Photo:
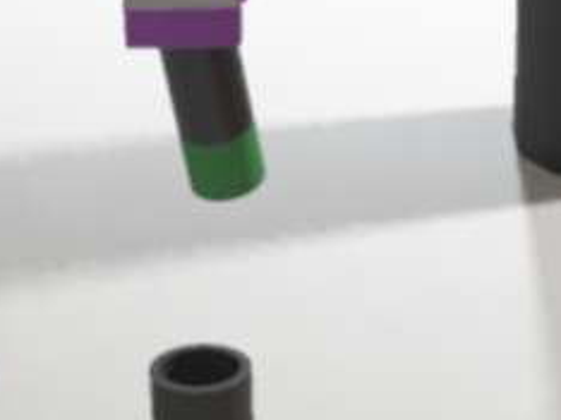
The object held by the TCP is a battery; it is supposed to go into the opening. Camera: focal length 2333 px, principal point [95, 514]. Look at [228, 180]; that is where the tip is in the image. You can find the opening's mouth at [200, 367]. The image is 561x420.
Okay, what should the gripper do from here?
Swing the battery's back end 9° right and 10° farther from the camera, pivoting on its tip. Shift the battery 7 mm left. Then slide it straight in.
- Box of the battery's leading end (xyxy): [190, 158, 266, 203]
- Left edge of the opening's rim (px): [159, 369]
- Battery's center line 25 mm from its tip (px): [202, 65]
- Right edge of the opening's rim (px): [241, 365]
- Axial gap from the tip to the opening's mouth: 39 mm
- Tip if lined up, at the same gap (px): [192, 181]
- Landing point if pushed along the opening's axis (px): [234, 366]
